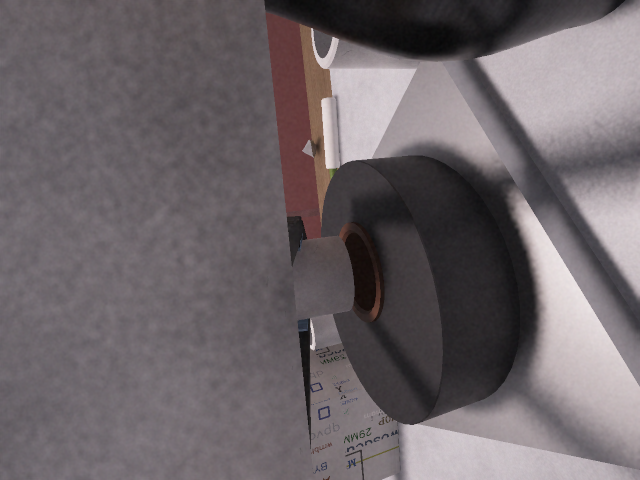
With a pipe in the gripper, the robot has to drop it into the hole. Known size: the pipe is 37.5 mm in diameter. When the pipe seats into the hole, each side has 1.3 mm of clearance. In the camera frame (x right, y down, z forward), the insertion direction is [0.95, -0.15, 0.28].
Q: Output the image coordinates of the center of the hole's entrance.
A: (355, 272)
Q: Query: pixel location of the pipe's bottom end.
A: (341, 272)
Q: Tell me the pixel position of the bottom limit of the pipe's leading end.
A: (347, 310)
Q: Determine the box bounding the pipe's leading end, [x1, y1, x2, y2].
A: [330, 235, 354, 310]
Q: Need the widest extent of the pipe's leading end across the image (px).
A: 76
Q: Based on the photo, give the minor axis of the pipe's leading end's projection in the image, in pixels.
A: 20
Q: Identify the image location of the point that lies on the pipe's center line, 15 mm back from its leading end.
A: (312, 277)
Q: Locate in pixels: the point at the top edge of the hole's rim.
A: (347, 233)
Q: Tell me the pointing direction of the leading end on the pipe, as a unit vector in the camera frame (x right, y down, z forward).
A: [0.97, -0.13, 0.21]
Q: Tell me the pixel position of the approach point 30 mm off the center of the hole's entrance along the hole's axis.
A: (298, 283)
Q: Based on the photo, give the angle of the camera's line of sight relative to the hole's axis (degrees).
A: 68
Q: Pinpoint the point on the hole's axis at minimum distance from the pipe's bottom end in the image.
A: (341, 274)
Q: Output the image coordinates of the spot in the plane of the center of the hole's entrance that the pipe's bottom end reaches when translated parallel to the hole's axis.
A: (356, 270)
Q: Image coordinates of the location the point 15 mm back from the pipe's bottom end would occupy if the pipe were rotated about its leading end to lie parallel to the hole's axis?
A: (312, 278)
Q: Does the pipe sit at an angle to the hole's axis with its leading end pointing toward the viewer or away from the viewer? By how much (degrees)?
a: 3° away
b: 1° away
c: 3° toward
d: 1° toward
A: c
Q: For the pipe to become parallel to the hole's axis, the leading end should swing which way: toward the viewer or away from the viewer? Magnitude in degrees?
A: 3° away
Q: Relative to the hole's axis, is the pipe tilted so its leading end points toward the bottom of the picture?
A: Yes
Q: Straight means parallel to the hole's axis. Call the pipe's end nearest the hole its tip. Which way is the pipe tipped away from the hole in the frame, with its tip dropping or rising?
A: dropping
